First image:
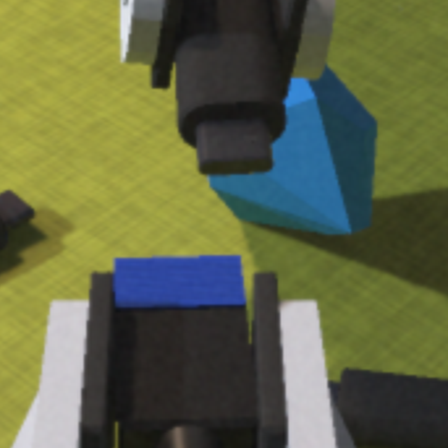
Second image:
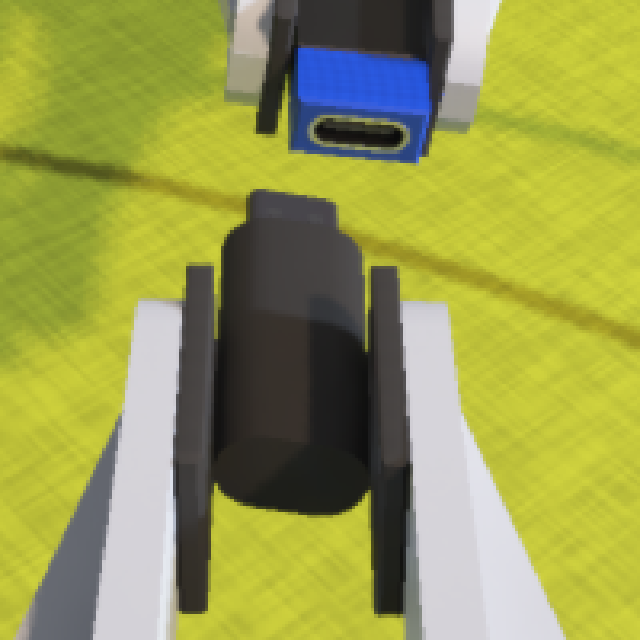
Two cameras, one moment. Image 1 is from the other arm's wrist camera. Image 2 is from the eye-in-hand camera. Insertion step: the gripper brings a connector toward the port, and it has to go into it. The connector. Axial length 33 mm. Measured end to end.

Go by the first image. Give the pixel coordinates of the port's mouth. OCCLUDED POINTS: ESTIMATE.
[177, 280]
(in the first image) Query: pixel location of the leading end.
[235, 167]
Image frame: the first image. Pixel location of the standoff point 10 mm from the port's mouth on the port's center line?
[173, 220]
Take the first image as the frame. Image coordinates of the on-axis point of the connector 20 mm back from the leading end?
[226, 58]
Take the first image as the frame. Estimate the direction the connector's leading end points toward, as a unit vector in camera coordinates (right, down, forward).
[0.03, 0.58, -0.81]
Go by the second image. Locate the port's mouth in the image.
[359, 133]
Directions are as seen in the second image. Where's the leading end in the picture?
[292, 203]
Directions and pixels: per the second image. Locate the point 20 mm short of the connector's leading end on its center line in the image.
[291, 355]
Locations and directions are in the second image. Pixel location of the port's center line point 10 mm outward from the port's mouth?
[362, 204]
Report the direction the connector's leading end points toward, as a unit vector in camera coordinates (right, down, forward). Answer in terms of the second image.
[0.03, -0.50, 0.86]
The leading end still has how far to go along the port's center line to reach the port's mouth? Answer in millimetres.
14.7 mm
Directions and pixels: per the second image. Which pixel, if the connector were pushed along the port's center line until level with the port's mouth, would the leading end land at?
[292, 98]
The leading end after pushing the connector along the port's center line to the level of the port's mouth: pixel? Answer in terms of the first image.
[245, 252]
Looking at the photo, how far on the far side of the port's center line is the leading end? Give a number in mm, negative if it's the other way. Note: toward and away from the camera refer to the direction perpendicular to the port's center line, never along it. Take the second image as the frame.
-4.5
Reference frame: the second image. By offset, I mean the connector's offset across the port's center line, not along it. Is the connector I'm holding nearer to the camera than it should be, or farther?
It's nearer than it should be.
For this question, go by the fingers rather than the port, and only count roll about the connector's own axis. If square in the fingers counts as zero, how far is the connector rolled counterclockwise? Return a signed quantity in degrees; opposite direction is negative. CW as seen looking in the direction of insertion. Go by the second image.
-11
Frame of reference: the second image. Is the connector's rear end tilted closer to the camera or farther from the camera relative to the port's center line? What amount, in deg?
5 deg closer
